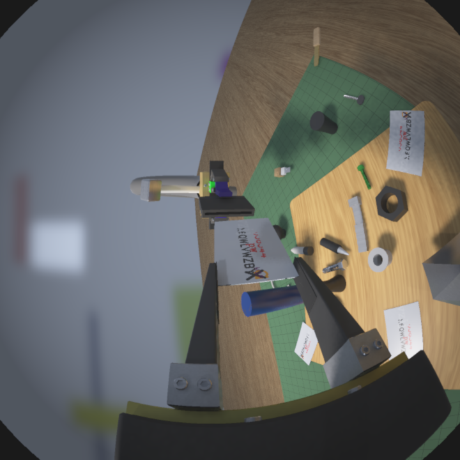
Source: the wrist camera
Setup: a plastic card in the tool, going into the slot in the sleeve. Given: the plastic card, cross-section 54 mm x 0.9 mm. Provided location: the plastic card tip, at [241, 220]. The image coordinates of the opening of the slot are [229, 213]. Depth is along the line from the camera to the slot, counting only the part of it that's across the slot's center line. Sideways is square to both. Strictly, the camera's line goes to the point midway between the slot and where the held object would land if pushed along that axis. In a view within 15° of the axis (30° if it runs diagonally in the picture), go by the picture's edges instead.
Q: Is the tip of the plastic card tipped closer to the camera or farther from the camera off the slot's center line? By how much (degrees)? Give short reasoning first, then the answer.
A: If it were straight, the plastic card would be seen about 32° from end-on
It's seen about 27° from end-on
Its rear end leans 32 - 27 = 5° closer to the camera, so its tip points farther from the camera
Final answer: Farther, 5°
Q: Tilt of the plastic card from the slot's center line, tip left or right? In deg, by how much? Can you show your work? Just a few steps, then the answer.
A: Tip at [241, 220]
50 mm back along its center line: [249, 248]
If it were straight, that would be at [259, 248]
The difference has a component of 8.8 px left
At about 1.29 px/mm, that's 8.8 / 1.29 = 6.8 mm
Its rear end leans asin(6.8 / 50) = 8° that way, so its tip points right
Final answer: Right, 8°
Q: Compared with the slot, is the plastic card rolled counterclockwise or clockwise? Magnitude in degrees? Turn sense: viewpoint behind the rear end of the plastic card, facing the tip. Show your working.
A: Across its tip, its midline runs from [215, 222] to [266, 218]
Matched to the slot, that would run from [215, 219] to [266, 221]
So it's rolled about 7° counterclockwise
Final answer: Counterclockwise, 7°
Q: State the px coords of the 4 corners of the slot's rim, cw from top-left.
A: [204, 212], [252, 211], [251, 213], [204, 215]
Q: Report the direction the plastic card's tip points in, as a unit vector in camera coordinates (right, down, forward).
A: [-0.07, -0.49, 0.87]
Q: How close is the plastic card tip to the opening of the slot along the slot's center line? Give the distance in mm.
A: 32.6 mm
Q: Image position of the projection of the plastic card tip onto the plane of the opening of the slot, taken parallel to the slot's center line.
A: [233, 207]
